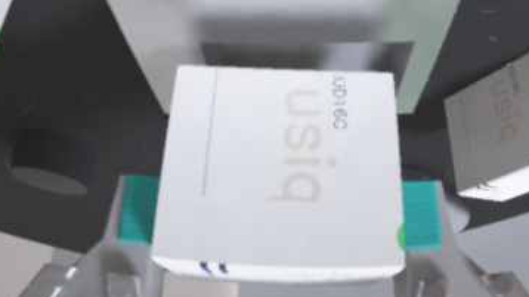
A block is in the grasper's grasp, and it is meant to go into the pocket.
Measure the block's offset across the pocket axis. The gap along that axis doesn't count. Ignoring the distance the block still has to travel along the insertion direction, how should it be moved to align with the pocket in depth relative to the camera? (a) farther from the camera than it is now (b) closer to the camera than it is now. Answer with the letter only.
a
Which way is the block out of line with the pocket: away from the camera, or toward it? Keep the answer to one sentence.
It is out of line toward the camera.
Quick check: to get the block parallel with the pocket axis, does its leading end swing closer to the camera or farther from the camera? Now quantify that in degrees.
0°
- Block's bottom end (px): x=284, y=99
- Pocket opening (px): x=307, y=79
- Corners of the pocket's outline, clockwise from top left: x=199, y=43, x=415, y=41, x=392, y=106, x=219, y=107
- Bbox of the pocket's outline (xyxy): [199, 41, 415, 107]
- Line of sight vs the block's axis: 64°
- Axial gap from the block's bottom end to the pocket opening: 7.6 mm
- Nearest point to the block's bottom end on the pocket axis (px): x=307, y=104
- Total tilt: 1°
